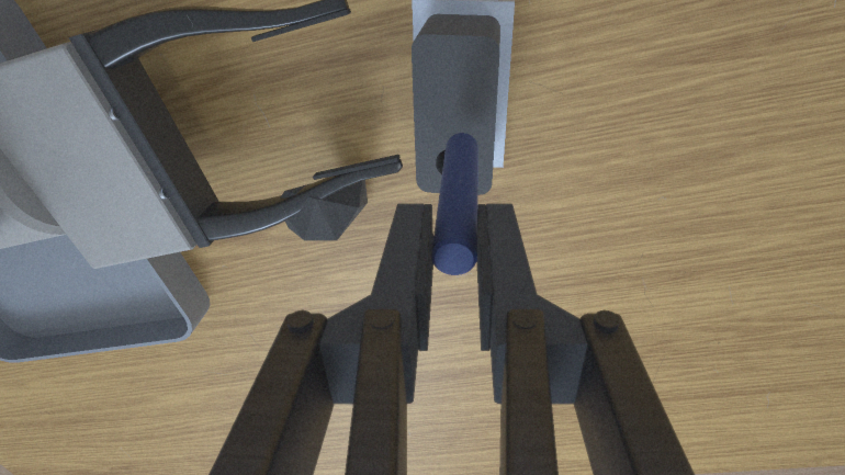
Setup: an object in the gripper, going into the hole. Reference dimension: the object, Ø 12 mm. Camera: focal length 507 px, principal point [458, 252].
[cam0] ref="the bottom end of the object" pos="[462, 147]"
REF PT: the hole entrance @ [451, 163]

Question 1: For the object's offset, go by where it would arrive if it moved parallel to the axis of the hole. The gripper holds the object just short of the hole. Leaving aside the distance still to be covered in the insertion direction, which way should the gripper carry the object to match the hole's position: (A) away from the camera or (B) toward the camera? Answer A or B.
A

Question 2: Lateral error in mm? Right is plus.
3 mm

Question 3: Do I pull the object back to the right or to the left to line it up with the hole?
left

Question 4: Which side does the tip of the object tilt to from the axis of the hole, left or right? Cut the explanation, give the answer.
left

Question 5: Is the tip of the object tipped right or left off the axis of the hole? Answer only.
left

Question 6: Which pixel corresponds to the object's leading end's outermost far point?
[459, 159]

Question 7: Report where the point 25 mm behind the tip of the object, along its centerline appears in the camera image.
[459, 179]

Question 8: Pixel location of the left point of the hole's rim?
[435, 160]

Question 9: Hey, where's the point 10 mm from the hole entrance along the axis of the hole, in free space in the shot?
[449, 175]

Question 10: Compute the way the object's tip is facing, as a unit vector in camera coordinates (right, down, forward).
[0.04, -0.58, 0.81]

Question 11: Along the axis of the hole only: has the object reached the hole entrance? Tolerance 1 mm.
no

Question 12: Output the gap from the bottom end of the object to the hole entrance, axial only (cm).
1.0

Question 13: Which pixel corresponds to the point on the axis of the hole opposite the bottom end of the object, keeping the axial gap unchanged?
[449, 174]

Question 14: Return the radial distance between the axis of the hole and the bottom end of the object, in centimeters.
1.2

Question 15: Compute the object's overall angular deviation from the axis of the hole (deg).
2
